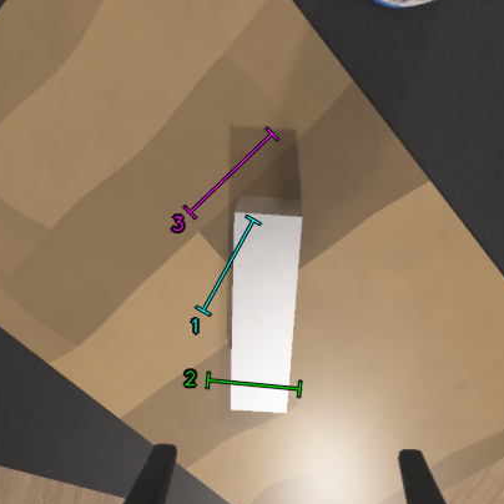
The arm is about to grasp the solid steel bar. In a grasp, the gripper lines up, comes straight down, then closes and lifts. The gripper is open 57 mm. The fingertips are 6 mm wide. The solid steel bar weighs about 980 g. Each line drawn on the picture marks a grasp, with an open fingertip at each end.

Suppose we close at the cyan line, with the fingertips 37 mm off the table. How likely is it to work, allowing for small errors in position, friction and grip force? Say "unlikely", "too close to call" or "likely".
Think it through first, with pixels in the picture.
Open fingertips: [203, 310] and [253, 220]
Way in: clear.
Between the pads: nothing. They close 7 mm short of it.
Answer: unlikely
